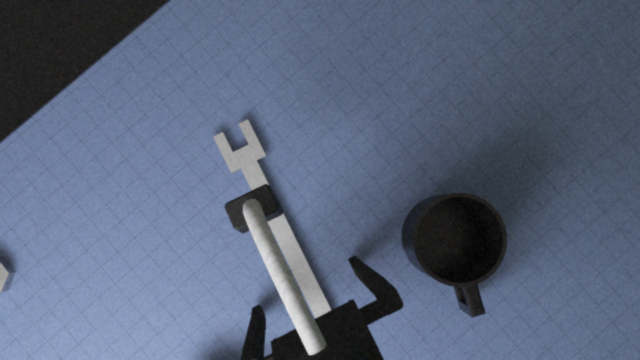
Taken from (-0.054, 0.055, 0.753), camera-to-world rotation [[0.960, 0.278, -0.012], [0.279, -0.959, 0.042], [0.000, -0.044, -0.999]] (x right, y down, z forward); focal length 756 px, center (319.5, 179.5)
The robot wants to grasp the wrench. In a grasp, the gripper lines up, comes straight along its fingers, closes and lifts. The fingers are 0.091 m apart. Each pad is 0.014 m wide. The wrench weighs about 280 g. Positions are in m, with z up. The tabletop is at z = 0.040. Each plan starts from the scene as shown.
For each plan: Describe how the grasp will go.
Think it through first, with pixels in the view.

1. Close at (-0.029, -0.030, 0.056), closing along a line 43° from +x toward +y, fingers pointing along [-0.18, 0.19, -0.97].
Open fingertips: (275, 332) and (364, 287)
Their height above the table: 0.016 m
Way in: clear.
Between the pads: nothing. They close 0.005 m short of it.
Answer: The fingers miss it, and close on air.

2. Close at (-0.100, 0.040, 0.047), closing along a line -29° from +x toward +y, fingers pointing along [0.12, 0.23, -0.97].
Open fingertips: (232, 180) and (301, 249)
Their height above the table: 0.007 m
Way in: a finger hits the wrench at (301, 260).
Answer: A finger hits the wrench on the way in.
